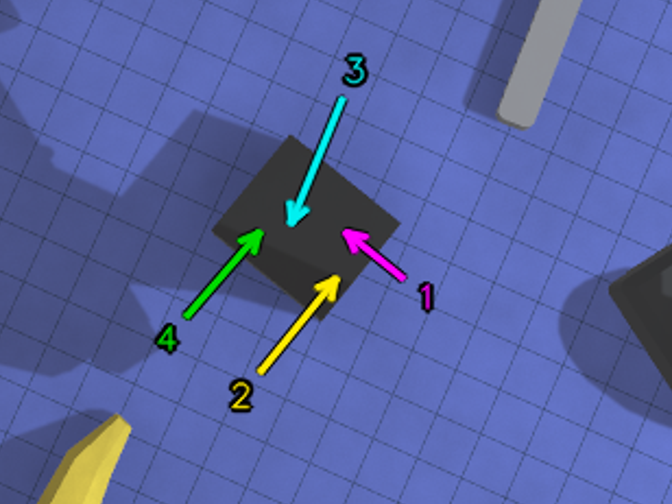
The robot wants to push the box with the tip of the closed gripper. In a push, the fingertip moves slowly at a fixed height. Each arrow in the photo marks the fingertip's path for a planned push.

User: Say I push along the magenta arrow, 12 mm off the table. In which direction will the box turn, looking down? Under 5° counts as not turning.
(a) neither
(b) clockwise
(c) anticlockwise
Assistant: c
